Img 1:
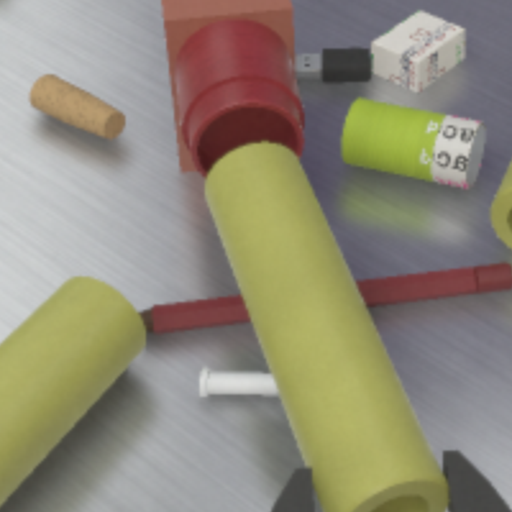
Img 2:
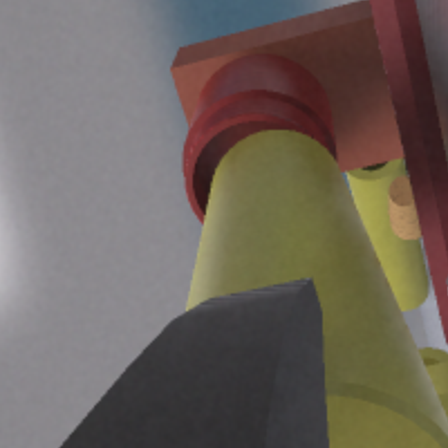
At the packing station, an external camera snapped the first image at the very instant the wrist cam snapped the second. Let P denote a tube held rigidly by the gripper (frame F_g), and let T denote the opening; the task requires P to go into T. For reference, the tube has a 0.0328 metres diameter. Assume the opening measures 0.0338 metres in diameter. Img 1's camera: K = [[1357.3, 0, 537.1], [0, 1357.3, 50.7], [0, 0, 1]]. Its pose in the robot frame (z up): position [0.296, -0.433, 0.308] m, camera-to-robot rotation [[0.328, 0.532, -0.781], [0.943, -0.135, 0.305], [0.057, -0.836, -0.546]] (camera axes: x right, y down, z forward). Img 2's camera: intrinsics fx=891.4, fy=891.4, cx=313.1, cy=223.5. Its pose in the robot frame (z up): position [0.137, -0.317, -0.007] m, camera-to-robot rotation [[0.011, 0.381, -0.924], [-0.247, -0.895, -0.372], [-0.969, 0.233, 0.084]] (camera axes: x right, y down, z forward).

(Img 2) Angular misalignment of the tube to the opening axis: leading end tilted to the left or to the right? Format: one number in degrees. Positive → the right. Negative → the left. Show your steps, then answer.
Leading end at [278, 195]
50 mm back along its center line: [284, 258]
If it were straight, that would be at [275, 298]
The difference has a component of 7.0 px to the right
At about 5.2 px/mm, that's 7.0 / 5.2 = 1.3 mm
Its rear end leans asin(1.3 / 50) = 1° that way, so its leading end points to the left
=> -1
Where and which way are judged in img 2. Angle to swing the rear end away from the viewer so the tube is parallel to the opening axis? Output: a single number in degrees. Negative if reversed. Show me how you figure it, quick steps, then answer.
If it were straight, the tube would be seen about 23° from end-on
It's seen about 14° from end-on
Its rear end leans 23 - 14 = 9° toward the viewer, so its leading end points away from the viewer
=> +9
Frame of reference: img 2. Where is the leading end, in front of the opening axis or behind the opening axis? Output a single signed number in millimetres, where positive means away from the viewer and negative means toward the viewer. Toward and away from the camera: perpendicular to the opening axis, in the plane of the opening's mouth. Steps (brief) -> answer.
Img 2: leading end at [278, 195], opening at [258, 183]
Img 1: leading end at [253, 180], opening at [248, 147]
Let g be the gap along the axis, d the offset away from img 2's camera, and s the offset to the right in img 2
s ≈ 5.1 mm
In img 2 it looks 2.6 mm out along the axis: 0.39 g + 0.92 d - 0.03 s = 2.6
In img 1 it looks 11.2 mm out along the axis: 0.6 g - 0.32 d + 0.73 s = 11.2
Solving: g = 11.5 mm, d = -1.9 mm
=> -1.9
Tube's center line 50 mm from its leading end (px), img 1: [296, 285]
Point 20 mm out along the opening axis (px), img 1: [255, 183]
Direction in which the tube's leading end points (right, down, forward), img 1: [-0.42, -0.58, 0.70]
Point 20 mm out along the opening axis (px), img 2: [255, 216]
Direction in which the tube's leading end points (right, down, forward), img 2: [-0.06, -0.27, 0.96]
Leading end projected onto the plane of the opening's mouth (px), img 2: [278, 178]
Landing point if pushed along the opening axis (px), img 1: [249, 160]
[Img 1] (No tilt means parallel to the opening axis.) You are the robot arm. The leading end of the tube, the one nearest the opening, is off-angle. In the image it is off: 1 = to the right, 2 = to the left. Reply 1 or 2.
2
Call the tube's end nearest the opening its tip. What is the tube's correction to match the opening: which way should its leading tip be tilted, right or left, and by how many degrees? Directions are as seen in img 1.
Right, 8 degrees
